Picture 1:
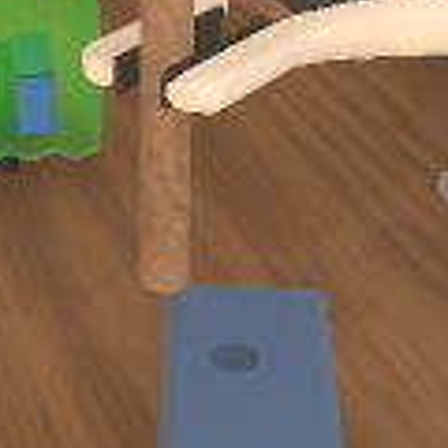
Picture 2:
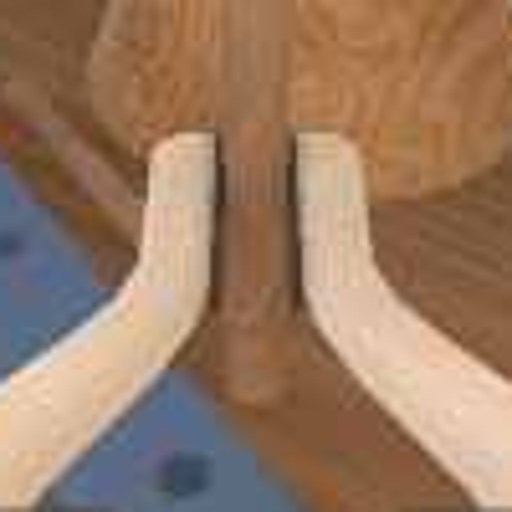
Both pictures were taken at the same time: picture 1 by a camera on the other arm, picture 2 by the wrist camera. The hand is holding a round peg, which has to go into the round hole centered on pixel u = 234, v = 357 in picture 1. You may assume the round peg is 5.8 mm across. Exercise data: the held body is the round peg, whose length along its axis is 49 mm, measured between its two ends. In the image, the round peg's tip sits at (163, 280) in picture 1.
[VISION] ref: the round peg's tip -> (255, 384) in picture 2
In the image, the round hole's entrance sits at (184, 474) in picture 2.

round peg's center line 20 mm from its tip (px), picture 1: (165, 127)
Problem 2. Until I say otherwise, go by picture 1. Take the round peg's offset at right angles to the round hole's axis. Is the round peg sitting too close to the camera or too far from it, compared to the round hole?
Too far
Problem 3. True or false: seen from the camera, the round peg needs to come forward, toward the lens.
True
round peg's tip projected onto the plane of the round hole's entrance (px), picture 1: (162, 350)
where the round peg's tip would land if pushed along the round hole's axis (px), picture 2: (256, 445)
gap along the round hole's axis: 9.8 mm
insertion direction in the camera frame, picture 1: [0.02, 0.91, 0.41]
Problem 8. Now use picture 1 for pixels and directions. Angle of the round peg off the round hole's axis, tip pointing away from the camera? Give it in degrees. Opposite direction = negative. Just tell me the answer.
0
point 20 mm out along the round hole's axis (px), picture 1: (239, 209)
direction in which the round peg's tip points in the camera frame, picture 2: [0.00, 0.79, 0.61]
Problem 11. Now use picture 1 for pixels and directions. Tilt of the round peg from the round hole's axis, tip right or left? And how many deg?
0 deg
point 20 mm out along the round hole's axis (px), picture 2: (176, 342)
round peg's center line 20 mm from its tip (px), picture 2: (255, 238)
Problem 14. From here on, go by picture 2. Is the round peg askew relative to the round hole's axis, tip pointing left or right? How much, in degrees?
0 deg
